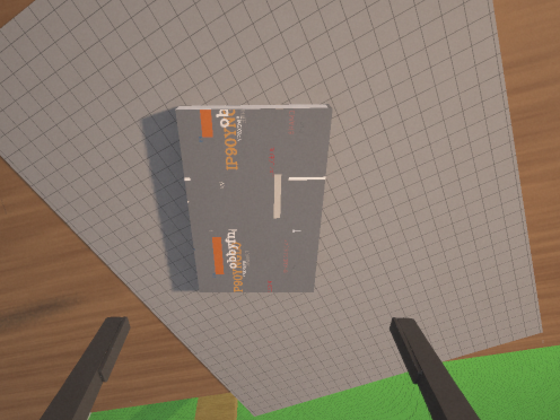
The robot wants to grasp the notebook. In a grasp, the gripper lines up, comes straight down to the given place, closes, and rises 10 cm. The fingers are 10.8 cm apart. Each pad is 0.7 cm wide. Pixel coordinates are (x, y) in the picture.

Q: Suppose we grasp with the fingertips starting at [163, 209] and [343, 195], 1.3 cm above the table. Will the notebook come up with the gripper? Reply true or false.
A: false
